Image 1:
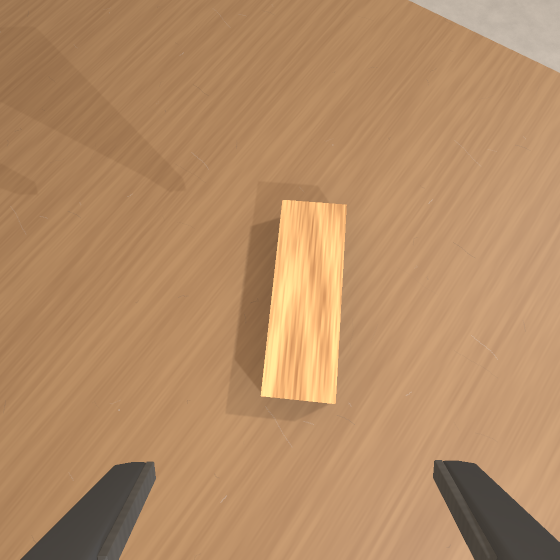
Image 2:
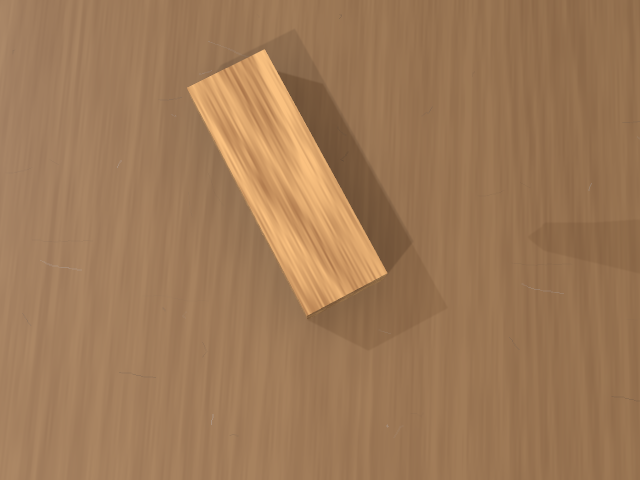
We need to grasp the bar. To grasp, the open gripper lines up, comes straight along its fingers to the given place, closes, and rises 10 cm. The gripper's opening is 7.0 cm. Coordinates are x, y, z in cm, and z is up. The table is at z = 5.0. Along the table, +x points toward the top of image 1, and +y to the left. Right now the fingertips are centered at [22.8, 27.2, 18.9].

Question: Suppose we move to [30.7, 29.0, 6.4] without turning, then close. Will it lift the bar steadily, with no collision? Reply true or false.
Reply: false

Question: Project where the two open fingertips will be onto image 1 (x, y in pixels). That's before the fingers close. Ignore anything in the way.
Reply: [207, 295] and [318, 293]

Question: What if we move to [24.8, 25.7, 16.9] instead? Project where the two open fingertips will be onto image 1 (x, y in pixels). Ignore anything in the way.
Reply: [231, 388] and [453, 386]

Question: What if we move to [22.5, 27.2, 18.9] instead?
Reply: [154, 483] and [434, 482]

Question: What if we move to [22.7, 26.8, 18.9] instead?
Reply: [173, 472] and [451, 471]

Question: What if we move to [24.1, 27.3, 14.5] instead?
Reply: [196, 411] and [384, 409]

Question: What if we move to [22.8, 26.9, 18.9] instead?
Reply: [167, 469] and [445, 468]

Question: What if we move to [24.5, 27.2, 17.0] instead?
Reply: [181, 398] and [404, 396]

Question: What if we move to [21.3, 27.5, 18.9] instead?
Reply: [137, 538] and [427, 538]

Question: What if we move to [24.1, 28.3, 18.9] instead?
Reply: [118, 416] and [383, 413]
